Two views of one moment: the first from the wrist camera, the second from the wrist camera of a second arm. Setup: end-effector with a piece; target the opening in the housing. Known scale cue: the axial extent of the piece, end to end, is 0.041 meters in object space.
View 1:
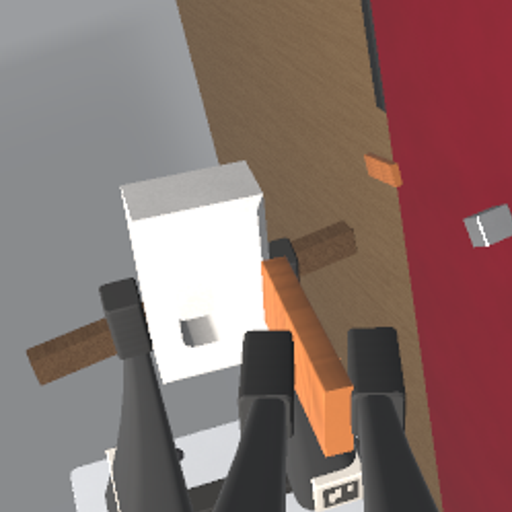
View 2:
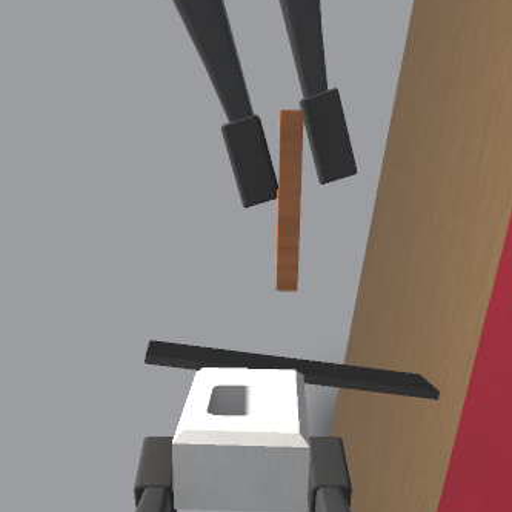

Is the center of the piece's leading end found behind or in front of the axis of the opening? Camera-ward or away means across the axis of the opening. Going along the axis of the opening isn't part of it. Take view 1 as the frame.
In front
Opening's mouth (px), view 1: (200, 310)
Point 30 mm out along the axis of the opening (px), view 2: (232, 275)

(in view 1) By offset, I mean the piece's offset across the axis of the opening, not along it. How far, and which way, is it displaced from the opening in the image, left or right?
17 mm right

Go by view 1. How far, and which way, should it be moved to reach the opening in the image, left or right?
17 mm left
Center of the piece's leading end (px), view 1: (275, 289)
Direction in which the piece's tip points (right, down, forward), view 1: [-0.30, -0.56, 0.77]
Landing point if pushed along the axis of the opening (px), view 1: (245, 228)
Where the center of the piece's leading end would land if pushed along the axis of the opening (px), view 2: (284, 374)
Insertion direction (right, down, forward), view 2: [-0.01, 0.93, 0.37]
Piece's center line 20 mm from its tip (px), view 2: (289, 202)
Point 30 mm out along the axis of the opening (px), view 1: (231, 394)
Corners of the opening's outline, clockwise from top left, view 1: (172, 280), (217, 270), (226, 339), (184, 349)
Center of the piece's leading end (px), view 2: (287, 284)

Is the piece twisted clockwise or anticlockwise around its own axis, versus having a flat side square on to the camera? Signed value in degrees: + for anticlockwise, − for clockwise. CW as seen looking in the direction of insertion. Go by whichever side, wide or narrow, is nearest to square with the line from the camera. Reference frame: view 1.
-18
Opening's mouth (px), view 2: (231, 399)
